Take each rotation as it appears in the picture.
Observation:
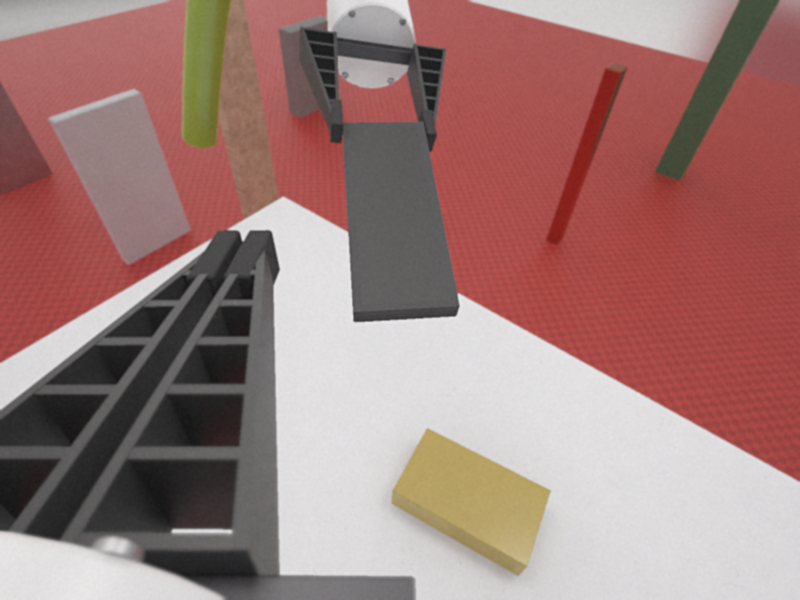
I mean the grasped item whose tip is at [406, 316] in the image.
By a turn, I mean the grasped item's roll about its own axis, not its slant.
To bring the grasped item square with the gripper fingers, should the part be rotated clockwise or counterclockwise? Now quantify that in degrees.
Clockwise, 8.1 degrees
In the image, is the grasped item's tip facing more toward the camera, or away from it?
Toward
